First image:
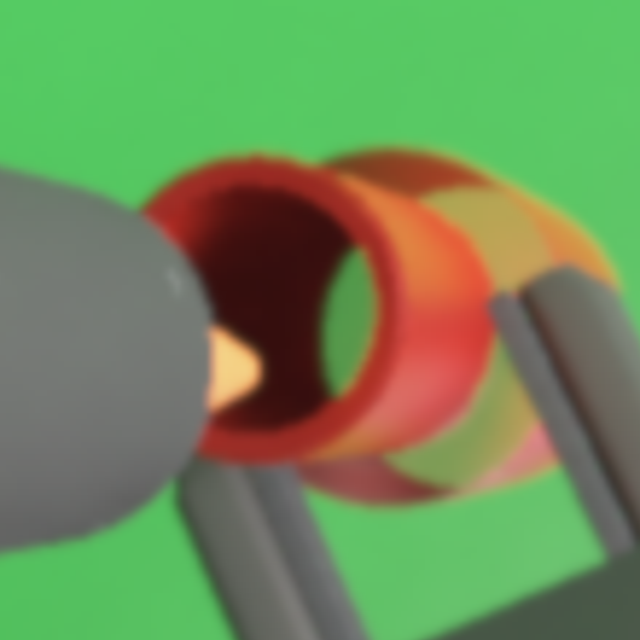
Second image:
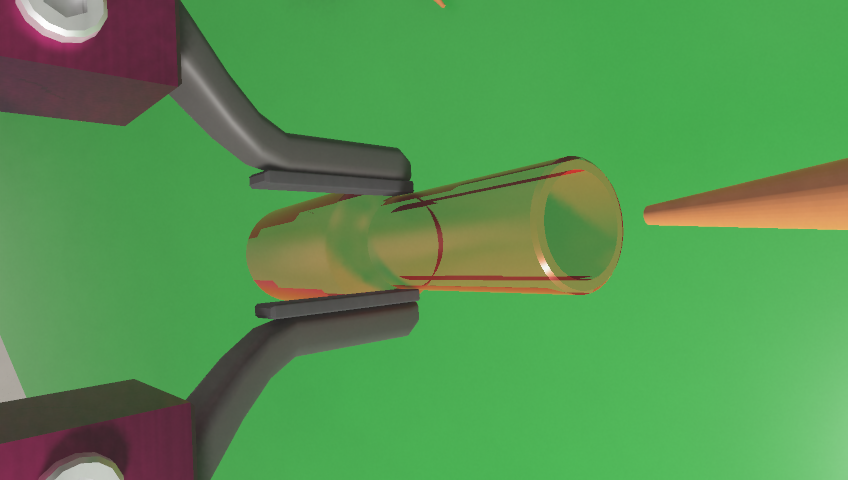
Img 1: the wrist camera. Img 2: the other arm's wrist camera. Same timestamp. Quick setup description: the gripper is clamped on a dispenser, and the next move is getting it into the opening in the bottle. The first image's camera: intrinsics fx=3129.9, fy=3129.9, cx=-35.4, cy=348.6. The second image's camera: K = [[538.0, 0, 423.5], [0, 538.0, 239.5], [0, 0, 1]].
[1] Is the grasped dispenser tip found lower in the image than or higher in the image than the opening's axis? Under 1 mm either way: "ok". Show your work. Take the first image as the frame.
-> Tip at (237, 370), opening at (250, 309)
Gap along the axis ≈ 8.6 mm
Pushed straight in, it lands at (278, 371)
Its miss has a component of 62.7 px toward the bottom of the picture
Scale that way ≈ 24.13 px/mm
Offset = 62.7 / 24.13 = 2.6 mm
Answer: Lower
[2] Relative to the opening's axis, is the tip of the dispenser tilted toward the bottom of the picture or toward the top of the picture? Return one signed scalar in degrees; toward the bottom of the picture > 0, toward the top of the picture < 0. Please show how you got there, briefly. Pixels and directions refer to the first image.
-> Tip at (237, 370)
30 mm back along its center line: (34, 363)
If it were straight, that would be at (34, 363)
The difference has a component of 0.0 px toward the top of the picture
At about 33.85 px/mm, that's 0.0 / 33.85 = 0.0 mm
Its rear end leans asin(0.0 / 30) = 0° that way
Answer: 0
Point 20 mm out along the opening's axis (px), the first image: (139, 294)
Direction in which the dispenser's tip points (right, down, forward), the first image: [0.28, 0.01, 0.96]
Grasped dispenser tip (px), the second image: (649, 215)
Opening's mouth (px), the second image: (582, 224)
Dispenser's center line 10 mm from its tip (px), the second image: (796, 199)
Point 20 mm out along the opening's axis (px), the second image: (840, 198)
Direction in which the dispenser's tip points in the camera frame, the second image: [-0.57, 0.06, 0.82]
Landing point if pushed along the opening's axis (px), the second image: (562, 224)
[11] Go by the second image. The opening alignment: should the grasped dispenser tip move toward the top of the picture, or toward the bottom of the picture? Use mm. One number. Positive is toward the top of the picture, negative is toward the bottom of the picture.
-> -0.2
